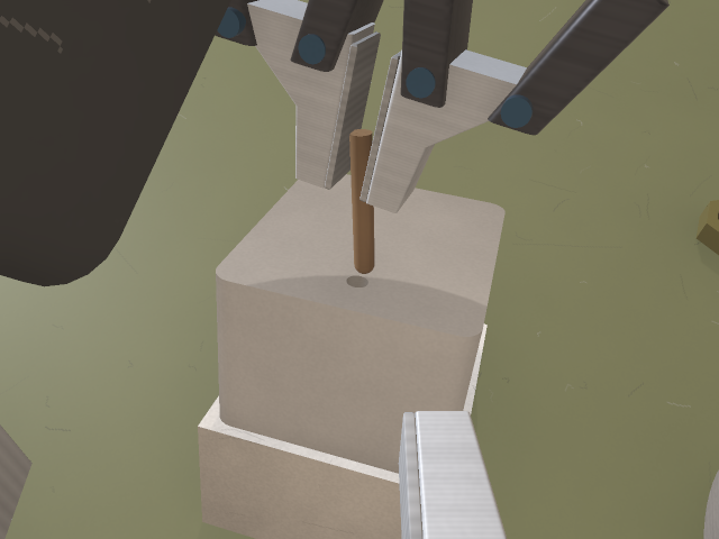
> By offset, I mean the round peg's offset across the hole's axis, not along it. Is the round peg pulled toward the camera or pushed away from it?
pulled
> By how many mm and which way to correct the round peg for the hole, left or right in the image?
1.3 mm left
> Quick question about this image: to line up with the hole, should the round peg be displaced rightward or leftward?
It should be displaced leftward.
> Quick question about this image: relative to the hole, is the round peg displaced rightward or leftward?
It's displaced rightward.
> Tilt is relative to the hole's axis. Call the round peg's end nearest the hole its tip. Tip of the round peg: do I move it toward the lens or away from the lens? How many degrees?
Away from the lens, 2°
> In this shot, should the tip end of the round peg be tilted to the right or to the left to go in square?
It should be tilted to the left.
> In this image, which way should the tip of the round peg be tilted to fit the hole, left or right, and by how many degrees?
Left, 7 degrees
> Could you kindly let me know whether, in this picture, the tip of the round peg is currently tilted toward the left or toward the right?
The tip is tilted toward the right.
